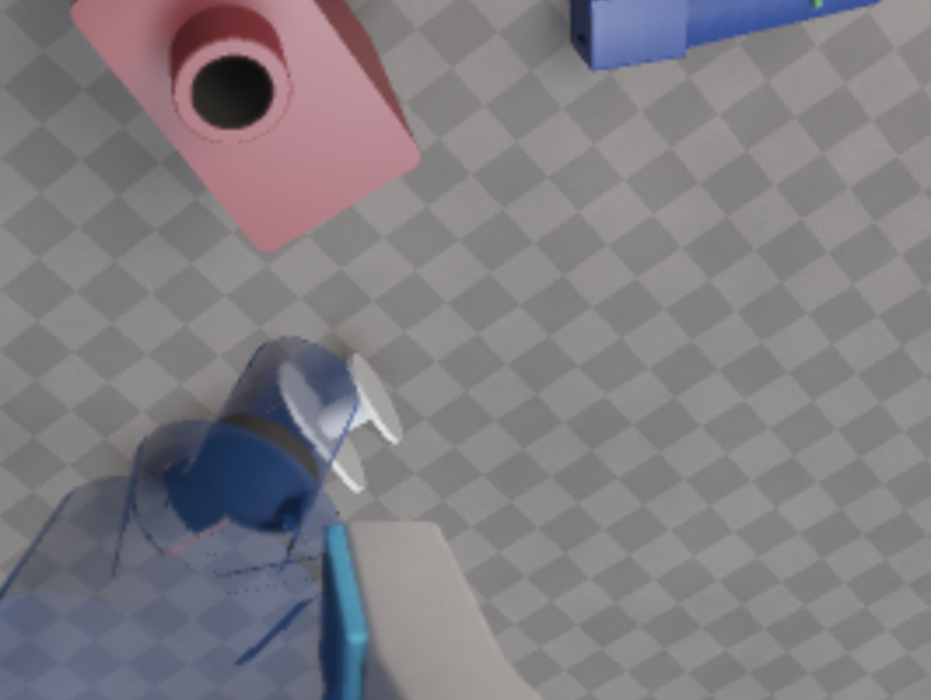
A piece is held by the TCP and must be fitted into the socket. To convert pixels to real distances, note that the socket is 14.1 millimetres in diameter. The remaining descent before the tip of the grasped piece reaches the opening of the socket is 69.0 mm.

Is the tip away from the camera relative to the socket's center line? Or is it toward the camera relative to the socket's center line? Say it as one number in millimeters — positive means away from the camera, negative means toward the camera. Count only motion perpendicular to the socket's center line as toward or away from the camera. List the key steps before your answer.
Tip at [304, 382], socket at [232, 92]
Gap along the axis ≈ 69.0 mm
Pushed straight in, it lands at [249, 112]
Its miss has a component of 23.0 px away from the camera
Scale that way ≈ 5.29 px/mm
Offset = 23.0 / 5.29 = 4.3 mm
Answer: 4.3

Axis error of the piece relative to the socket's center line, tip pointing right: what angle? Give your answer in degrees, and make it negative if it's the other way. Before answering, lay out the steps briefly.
Tip at [304, 382]
30 mm back along its center line: [204, 570]
If it were straight, that would be at [345, 581]
The difference has a component of 137.2 px left
At about 9.98 px/mm, that's 137.2 / 9.98 = 13.7 mm
Its rear end leans asin(13.7 / 30) = 27° that way, so its tip points right
Answer: 27

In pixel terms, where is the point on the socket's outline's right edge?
[274, 84]

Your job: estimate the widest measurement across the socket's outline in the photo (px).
85

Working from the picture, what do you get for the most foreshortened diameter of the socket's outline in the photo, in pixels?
75

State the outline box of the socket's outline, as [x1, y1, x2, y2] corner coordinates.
[190, 54, 274, 130]

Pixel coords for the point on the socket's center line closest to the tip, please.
[281, 357]

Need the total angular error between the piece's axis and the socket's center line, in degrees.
27
